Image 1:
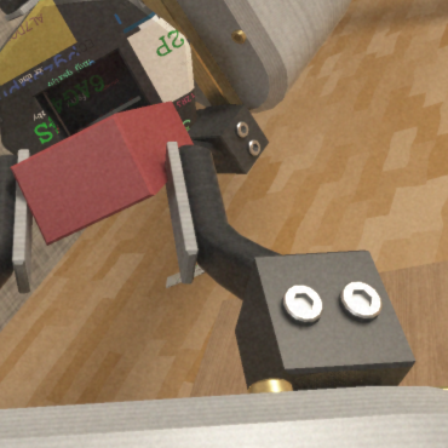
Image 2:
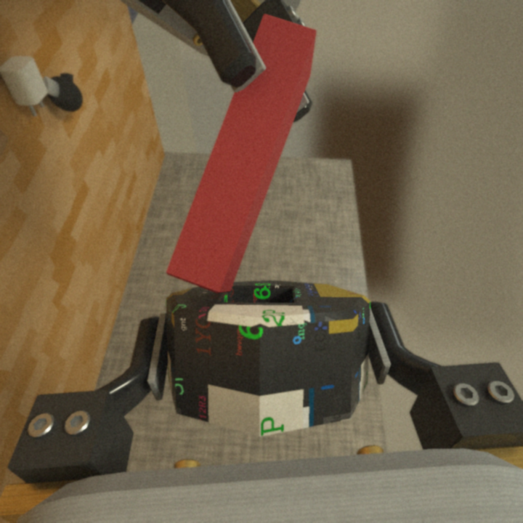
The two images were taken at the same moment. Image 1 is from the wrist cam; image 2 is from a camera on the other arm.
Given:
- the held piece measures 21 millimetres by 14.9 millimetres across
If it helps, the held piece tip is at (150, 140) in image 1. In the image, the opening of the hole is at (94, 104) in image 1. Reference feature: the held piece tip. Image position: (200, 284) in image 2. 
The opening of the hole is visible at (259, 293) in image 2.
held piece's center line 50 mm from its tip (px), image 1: (111, 162)
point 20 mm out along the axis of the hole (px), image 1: (98, 125)
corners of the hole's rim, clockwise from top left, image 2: (231, 285), (292, 286), (294, 302), (218, 301)
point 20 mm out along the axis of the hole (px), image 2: (259, 227)
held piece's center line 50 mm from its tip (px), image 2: (261, 122)
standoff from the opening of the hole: 4.0 mm
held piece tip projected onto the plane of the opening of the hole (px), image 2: (200, 298)
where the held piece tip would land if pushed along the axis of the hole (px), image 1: (148, 136)
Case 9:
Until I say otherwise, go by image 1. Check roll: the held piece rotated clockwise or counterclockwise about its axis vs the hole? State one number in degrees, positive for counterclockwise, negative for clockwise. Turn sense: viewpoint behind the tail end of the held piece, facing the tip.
-1
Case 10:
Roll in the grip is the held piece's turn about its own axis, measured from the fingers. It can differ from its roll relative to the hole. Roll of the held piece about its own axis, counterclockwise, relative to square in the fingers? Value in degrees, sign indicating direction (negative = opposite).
24
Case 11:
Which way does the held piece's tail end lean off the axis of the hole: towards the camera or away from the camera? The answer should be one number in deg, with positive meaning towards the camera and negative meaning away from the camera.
18
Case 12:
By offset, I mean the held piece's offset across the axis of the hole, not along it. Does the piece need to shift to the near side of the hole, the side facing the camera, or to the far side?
near
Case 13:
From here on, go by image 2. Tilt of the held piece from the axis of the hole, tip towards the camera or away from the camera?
towards
